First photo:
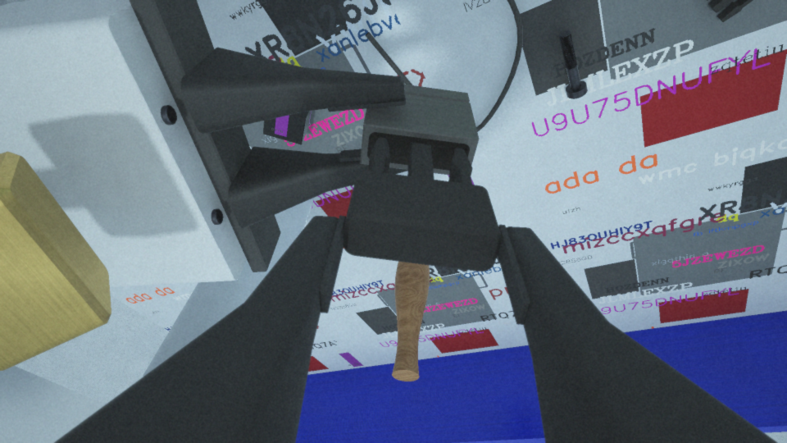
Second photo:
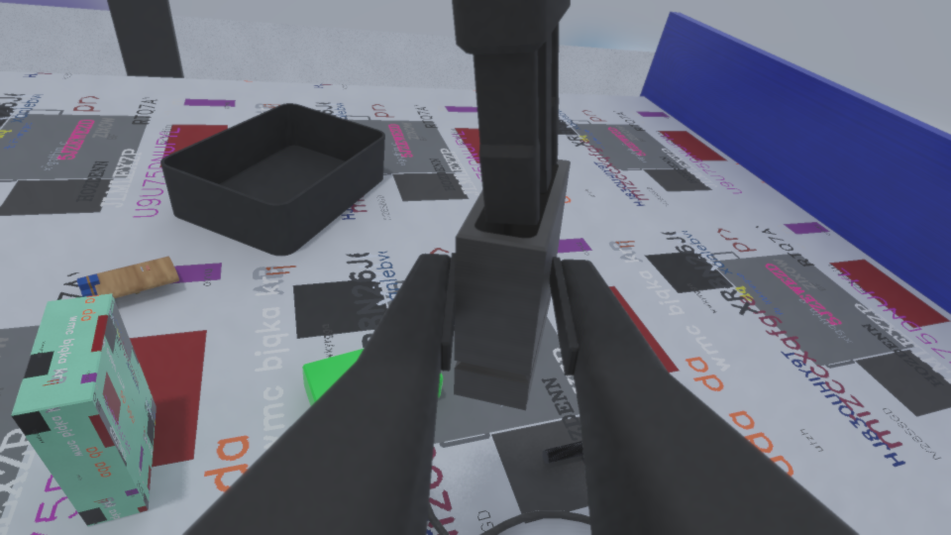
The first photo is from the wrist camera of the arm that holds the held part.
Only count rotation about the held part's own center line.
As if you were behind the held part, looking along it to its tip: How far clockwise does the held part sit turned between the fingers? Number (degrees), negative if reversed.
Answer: +5

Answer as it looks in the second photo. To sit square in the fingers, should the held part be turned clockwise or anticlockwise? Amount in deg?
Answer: Anticlockwise, 5 degrees
